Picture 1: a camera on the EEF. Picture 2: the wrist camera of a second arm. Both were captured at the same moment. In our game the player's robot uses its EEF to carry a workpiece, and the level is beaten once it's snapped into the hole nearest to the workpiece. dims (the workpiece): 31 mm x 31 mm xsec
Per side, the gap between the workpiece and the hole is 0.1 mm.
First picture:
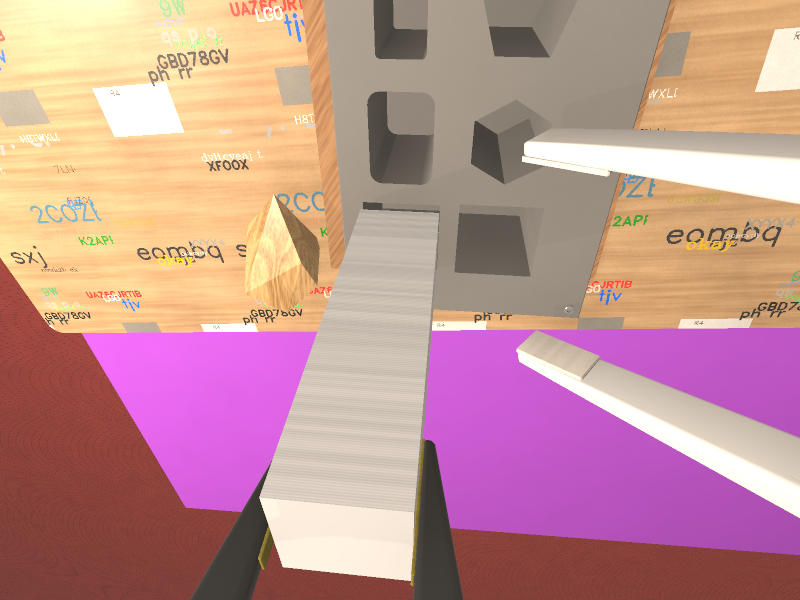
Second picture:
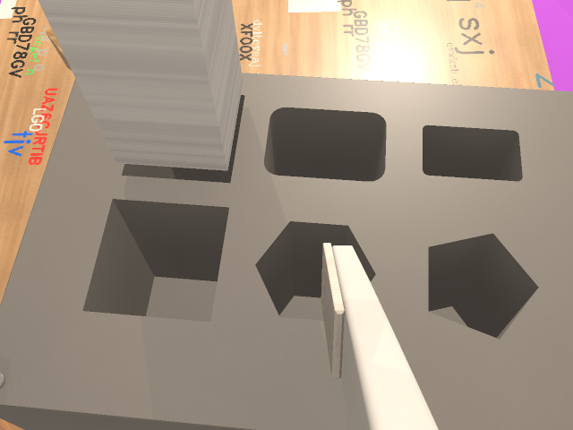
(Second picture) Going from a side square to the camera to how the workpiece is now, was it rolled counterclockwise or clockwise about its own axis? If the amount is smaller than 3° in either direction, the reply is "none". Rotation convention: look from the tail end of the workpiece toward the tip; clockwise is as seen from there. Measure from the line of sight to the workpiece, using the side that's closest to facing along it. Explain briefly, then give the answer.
Across its tip, its midline runs from (128, 117) to (235, 124)
Square to the camera, that would run from (128, 135) to (234, 107)
So it's rolled about 23° clockwise
Answer: Clockwise

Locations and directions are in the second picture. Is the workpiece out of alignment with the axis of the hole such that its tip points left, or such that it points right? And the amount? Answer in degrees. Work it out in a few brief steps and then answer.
Tip at (181, 121)
30 mm back along its center line: (160, 46)
If it were straight, that would be at (160, 46)
The difference has a component of 0.0 px right
At about 4.14 px/mm, that's 0.0 / 4.14 = 0.0 mm
Its tail end leans asin(0.0 / 30) = 0° that way
Answer: 0°

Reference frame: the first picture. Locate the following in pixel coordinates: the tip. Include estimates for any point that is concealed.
(399, 245)

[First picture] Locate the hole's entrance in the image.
(401, 237)

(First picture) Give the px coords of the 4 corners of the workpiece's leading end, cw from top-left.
(360, 209), (439, 213), (435, 277), (364, 273)

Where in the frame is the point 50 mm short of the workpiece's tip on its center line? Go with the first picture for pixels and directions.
(384, 324)

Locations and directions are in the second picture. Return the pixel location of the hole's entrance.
(185, 134)

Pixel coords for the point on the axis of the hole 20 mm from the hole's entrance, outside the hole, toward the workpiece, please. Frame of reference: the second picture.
(172, 89)

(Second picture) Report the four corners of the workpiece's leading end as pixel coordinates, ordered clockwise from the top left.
(139, 76), (242, 82), (227, 170), (116, 163)

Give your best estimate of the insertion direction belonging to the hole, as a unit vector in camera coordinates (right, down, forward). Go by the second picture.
[0.03, 0.48, 0.88]

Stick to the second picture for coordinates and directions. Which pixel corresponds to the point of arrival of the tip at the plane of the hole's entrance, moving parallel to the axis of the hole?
(185, 134)

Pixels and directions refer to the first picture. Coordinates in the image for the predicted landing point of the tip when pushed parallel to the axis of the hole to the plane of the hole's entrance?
(401, 237)
